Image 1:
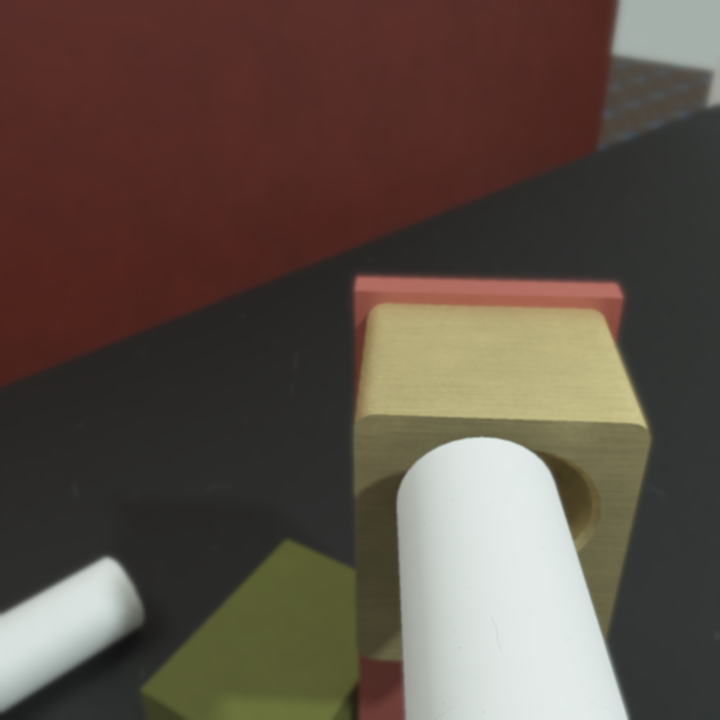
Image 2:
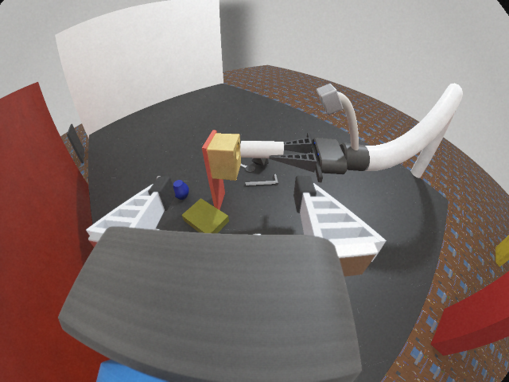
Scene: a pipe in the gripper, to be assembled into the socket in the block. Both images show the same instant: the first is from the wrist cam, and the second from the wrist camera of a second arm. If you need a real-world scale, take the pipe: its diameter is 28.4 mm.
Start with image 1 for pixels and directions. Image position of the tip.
[476, 502]
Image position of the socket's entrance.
[518, 514]
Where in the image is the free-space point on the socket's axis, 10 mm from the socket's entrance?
[523, 551]
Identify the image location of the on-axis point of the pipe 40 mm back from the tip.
[509, 693]
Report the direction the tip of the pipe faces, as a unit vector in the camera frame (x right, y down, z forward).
[0.00, -0.50, 0.87]
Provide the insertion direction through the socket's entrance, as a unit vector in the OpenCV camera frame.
[0.06, -0.52, 0.85]
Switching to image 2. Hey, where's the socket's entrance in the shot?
[237, 150]
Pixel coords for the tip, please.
[241, 149]
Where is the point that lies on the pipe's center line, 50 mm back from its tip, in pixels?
[271, 149]
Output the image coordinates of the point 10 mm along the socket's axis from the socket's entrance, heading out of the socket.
[243, 151]
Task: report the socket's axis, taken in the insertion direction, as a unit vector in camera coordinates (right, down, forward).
[-0.99, -0.10, 0.11]
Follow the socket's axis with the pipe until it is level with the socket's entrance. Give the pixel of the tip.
[236, 148]
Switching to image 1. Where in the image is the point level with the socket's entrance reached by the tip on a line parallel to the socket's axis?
[473, 471]
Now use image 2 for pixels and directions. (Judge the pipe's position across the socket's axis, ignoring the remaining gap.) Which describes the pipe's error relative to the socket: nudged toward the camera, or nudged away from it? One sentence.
It's nudged toward the camera.
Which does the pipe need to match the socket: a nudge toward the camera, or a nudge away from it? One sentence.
It needs a nudge away from the camera.
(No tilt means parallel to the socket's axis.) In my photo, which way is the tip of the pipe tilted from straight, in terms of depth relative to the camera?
Toward the camera
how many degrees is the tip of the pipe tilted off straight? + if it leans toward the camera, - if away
+2°
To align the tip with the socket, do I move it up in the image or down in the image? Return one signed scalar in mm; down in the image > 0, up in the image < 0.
3.1
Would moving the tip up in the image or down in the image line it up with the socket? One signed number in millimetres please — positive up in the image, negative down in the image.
-3.1
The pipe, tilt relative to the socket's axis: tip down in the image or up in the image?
down
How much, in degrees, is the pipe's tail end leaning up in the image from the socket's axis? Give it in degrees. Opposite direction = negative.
3
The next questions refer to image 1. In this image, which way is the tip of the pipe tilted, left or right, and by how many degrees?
Left, 3 degrees
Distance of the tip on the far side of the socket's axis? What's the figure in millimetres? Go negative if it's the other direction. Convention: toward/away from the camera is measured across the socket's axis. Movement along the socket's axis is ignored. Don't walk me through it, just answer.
-11.4
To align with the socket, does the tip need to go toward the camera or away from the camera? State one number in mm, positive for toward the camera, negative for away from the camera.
-11.4
